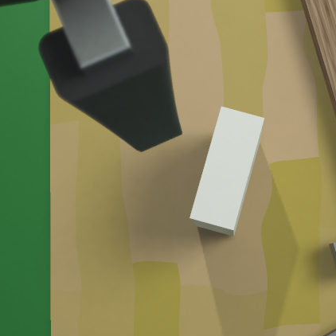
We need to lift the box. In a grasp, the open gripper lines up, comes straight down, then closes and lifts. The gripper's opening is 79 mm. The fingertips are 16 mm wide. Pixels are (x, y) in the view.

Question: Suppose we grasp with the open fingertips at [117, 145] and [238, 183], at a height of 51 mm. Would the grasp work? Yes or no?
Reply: No
